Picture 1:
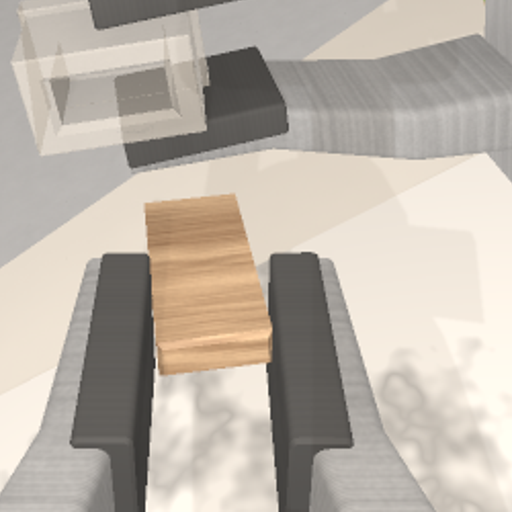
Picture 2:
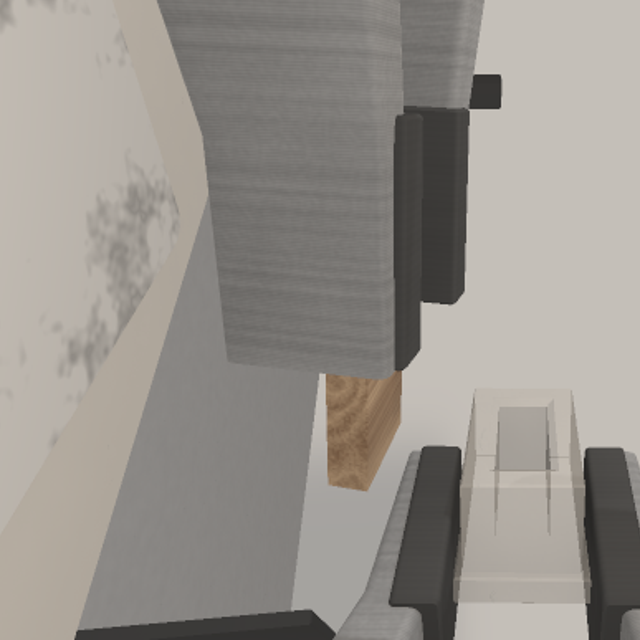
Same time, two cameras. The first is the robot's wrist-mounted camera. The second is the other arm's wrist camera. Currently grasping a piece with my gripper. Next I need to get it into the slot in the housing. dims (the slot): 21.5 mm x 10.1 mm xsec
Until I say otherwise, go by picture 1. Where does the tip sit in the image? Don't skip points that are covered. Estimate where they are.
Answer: [190, 210]
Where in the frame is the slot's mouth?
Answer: [111, 98]
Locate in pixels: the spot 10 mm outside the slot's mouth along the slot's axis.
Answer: [108, 130]
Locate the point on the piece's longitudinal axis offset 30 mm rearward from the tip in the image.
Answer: [209, 316]
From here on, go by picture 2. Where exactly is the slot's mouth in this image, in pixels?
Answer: [522, 430]
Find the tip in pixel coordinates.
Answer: [366, 455]
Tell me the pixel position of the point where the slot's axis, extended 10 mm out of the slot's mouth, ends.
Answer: [523, 384]
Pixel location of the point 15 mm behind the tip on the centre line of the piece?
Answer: [367, 384]
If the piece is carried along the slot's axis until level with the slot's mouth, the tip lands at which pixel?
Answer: [367, 462]
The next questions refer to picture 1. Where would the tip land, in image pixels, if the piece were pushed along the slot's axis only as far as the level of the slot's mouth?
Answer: [190, 205]
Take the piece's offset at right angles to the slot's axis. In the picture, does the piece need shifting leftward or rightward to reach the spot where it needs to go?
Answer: It needs shifting leftward.
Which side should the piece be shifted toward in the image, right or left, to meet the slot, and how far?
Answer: Left, 15.3 mm
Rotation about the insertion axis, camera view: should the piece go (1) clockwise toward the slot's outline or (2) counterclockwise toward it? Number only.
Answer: 2
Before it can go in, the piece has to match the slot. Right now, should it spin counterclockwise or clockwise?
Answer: counterclockwise
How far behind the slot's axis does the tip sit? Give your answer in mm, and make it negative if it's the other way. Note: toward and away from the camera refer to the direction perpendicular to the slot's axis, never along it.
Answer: 25.4
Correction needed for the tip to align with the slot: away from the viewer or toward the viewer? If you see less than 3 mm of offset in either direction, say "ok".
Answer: Toward
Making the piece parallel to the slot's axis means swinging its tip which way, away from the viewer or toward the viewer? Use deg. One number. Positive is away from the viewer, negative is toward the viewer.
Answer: -5.9
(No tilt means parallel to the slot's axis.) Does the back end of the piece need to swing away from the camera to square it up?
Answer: Yes
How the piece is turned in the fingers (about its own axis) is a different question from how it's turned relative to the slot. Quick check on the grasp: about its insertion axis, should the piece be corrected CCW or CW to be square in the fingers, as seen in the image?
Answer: CW
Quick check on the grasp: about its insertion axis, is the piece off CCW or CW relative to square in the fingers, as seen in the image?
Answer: CCW
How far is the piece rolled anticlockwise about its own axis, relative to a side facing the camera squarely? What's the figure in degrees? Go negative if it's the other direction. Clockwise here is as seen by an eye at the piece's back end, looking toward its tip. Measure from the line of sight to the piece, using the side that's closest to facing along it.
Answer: -5.4
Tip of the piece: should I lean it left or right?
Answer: Right.
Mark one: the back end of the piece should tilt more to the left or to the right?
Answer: left
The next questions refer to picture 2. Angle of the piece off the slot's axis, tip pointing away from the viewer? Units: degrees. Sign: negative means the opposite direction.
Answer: 5.3
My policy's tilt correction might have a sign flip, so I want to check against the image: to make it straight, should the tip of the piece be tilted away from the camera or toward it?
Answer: The tip should be tilted toward the camera.
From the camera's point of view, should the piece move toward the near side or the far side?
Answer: Toward the far side.
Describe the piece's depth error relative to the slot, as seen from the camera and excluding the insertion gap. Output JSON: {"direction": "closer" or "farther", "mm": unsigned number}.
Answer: {"direction": "closer", "mm": 6.4}
